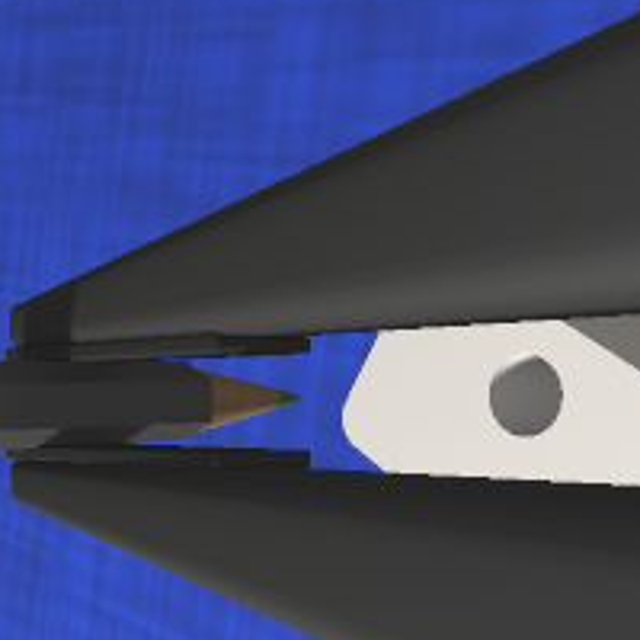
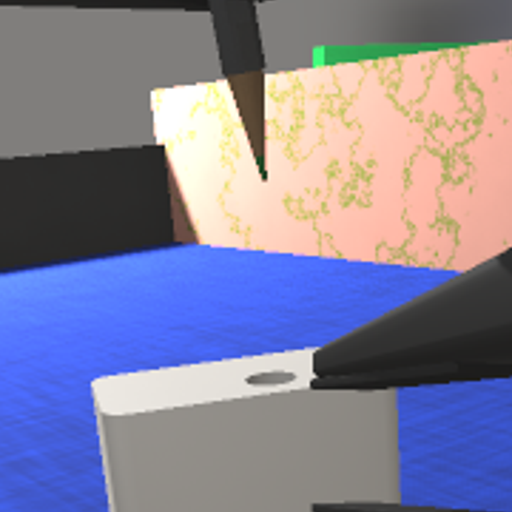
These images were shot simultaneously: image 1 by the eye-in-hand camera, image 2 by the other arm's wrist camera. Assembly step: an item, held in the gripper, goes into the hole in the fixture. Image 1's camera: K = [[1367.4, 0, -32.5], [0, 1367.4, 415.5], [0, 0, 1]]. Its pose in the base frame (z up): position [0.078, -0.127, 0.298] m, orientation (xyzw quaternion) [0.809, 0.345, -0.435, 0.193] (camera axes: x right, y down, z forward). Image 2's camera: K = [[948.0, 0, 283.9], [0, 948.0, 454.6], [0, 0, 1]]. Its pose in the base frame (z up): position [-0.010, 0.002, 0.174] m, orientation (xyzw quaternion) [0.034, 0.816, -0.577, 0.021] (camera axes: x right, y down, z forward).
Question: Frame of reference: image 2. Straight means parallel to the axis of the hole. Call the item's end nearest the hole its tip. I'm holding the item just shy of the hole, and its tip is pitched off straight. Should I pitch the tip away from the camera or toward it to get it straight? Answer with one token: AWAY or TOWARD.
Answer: TOWARD
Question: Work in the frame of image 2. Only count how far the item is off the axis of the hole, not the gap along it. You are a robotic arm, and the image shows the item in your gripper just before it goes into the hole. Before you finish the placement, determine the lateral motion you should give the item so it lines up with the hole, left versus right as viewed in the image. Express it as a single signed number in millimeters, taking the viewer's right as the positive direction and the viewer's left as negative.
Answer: -2 mm
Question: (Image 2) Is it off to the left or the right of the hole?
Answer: right
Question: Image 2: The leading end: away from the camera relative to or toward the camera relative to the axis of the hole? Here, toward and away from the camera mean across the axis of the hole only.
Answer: away
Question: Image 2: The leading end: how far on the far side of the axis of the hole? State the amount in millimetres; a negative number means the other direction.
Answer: 2
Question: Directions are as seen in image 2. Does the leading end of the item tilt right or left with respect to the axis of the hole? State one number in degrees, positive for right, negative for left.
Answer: 6.2
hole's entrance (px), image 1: (524, 395)
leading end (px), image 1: (297, 398)
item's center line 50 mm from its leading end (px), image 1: (29, 404)
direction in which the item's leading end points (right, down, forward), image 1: [0.75, -0.02, 0.66]
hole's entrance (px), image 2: (271, 378)
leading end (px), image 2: (264, 181)
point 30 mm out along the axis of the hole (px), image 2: (261, 251)
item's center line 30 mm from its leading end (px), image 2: (238, 38)
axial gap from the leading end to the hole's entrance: 45 mm
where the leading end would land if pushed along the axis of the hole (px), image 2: (279, 375)
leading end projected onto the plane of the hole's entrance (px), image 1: (506, 396)
